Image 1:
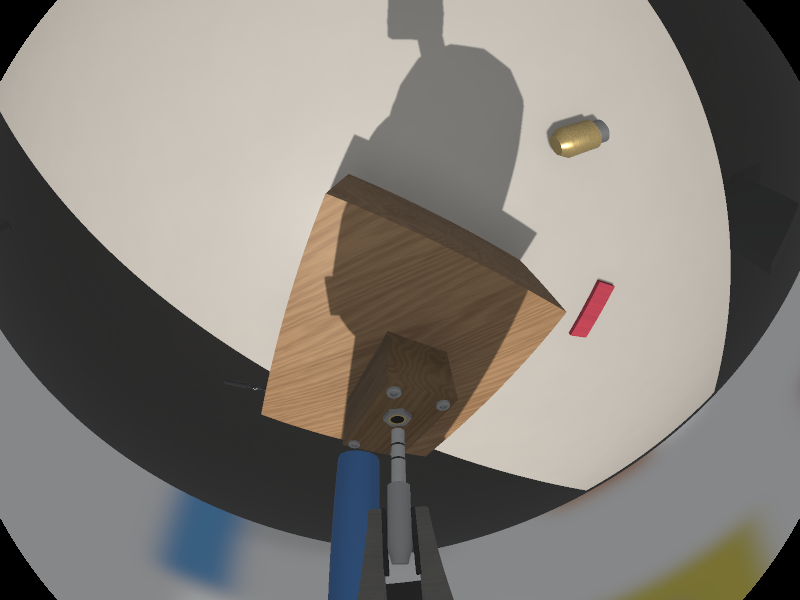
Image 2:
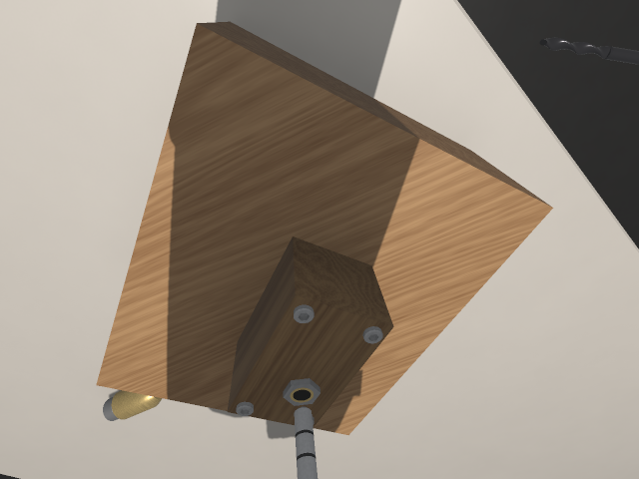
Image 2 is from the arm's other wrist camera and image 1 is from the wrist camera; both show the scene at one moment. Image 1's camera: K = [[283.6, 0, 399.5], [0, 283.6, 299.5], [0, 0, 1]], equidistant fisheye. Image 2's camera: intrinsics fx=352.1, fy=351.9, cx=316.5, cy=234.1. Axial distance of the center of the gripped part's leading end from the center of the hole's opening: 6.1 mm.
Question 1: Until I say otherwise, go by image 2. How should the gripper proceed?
It's lined up and straight, so guide it straight in.
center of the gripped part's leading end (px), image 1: (397, 429)
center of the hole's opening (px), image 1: (397, 419)
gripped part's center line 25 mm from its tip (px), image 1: (398, 475)
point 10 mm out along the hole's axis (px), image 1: (398, 436)
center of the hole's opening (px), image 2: (301, 395)
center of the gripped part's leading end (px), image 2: (302, 410)
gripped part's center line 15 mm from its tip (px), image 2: (305, 453)
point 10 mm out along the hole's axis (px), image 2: (303, 420)
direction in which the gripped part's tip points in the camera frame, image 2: [-0.10, -0.52, 0.85]
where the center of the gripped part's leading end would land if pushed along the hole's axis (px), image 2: (301, 395)
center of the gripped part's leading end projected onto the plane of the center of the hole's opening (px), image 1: (397, 419)
